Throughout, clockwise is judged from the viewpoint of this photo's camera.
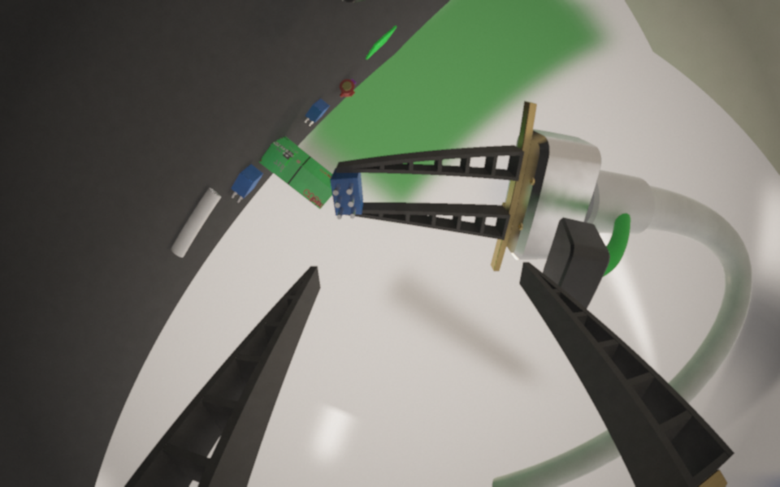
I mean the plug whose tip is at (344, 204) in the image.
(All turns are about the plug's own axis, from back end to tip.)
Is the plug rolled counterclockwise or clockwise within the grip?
counterclockwise
